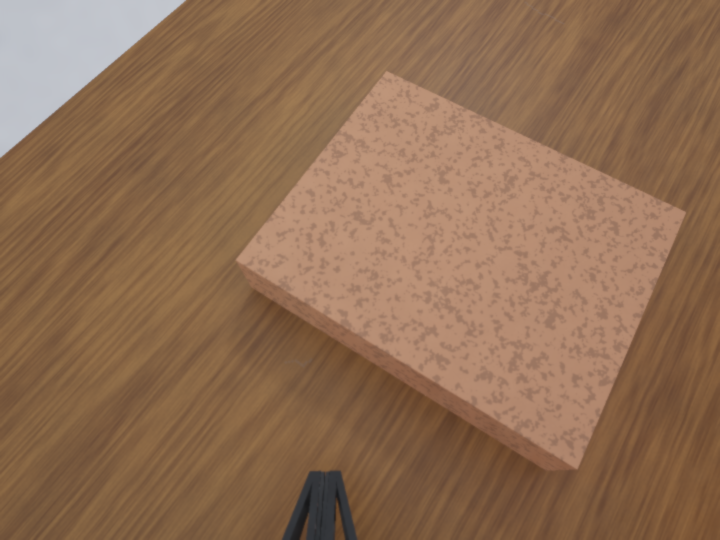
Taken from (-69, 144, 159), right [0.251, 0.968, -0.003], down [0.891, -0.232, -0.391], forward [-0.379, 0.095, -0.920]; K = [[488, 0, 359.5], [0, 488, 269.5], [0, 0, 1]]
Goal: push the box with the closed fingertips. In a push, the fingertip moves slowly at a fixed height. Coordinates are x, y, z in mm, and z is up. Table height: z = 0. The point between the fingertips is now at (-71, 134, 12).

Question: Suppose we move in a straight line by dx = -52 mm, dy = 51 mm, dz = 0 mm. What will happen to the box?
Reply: It slides along with almost no turn.
